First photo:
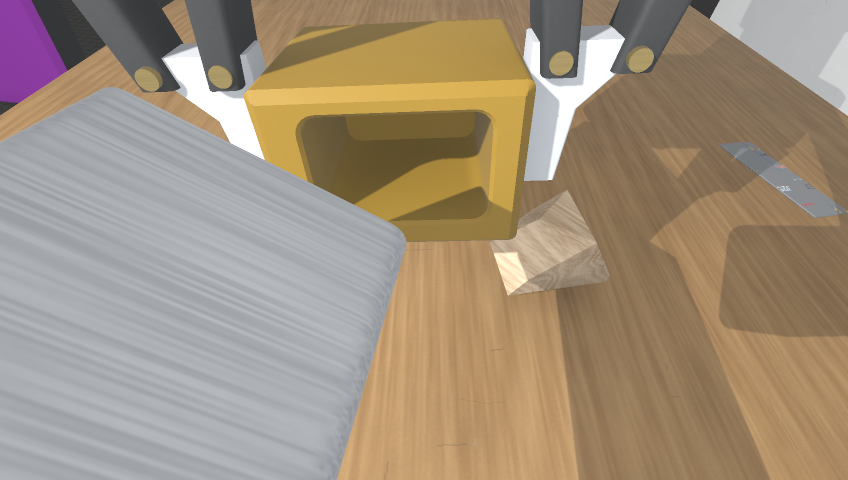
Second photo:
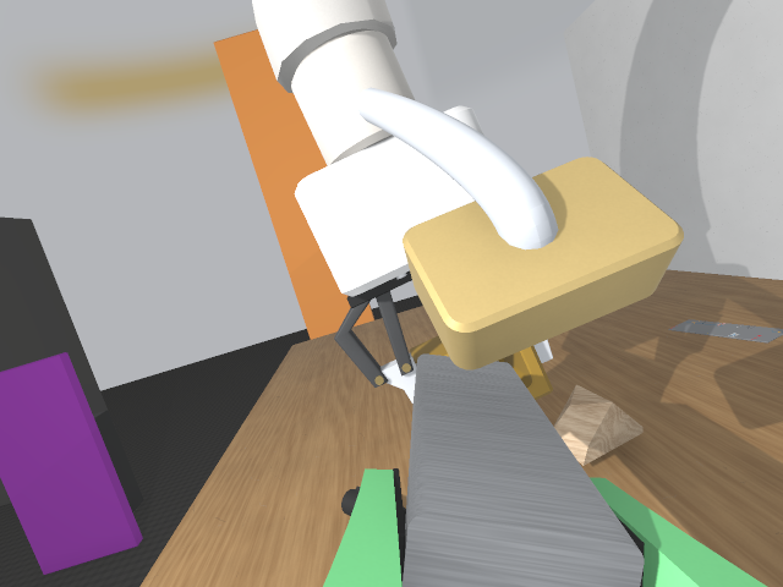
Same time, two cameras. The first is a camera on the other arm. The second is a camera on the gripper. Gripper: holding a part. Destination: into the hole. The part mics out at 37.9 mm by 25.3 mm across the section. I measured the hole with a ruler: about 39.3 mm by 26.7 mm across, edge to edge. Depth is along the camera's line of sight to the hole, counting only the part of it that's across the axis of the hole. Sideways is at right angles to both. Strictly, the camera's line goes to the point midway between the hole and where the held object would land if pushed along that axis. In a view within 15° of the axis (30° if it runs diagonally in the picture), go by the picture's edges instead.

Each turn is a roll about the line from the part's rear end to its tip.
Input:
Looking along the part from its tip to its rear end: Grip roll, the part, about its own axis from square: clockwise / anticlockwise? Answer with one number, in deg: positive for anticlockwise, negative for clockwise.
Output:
2
